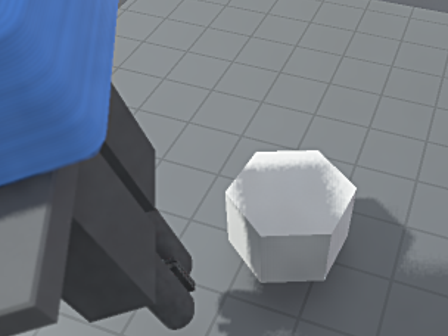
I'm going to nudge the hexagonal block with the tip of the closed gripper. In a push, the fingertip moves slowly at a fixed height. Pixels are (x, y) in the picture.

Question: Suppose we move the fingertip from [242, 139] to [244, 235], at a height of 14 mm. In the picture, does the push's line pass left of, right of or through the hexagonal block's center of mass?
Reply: Left of it

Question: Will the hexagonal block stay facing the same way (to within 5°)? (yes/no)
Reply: no
